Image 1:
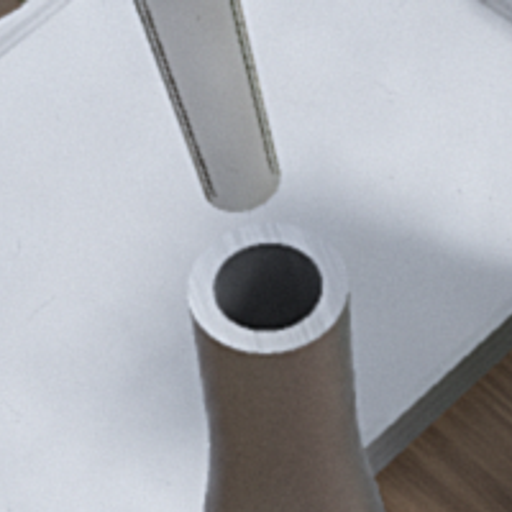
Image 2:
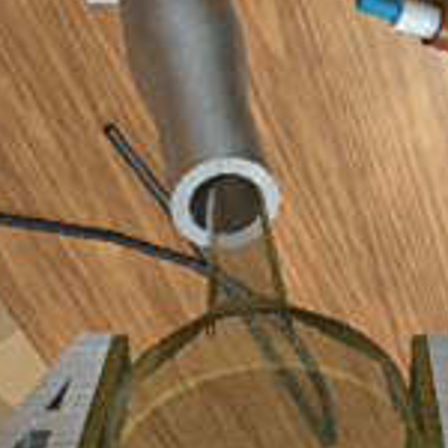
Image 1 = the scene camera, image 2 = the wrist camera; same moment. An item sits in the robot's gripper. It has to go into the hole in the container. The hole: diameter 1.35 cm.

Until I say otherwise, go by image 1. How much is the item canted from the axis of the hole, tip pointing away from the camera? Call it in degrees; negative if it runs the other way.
-4
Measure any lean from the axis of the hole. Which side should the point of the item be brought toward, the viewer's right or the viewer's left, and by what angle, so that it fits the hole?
The viewer's left, 7°
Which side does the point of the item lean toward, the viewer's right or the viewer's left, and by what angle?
The viewer's right, 7°
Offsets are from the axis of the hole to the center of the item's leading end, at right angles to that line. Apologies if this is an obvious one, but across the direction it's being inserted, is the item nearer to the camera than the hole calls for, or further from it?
further
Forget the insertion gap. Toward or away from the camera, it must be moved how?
Toward the camera
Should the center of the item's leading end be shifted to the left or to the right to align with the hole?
Right
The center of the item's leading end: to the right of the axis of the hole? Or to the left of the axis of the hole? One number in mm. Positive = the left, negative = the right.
2
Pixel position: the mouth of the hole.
(268, 286)
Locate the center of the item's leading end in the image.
(241, 182)
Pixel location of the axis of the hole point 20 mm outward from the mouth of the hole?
(256, 180)
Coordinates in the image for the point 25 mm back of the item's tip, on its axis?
(196, 28)
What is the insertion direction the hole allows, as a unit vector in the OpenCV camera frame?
[0.02, 0.46, 0.89]
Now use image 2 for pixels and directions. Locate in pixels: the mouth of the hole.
(225, 204)
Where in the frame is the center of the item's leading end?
(236, 200)
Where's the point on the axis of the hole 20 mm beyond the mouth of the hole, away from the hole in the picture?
(242, 271)
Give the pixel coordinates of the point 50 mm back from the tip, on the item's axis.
(255, 383)
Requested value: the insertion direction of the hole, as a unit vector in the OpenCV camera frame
[-0.21, -0.59, 0.78]
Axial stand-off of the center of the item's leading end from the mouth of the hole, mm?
11 mm
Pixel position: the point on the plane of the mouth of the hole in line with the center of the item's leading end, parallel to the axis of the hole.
(227, 167)
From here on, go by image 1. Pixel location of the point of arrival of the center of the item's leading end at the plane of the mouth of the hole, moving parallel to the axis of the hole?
(248, 238)
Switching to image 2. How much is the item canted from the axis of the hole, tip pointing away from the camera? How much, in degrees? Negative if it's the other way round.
7
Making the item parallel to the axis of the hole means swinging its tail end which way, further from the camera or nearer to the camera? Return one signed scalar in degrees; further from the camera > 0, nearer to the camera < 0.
7
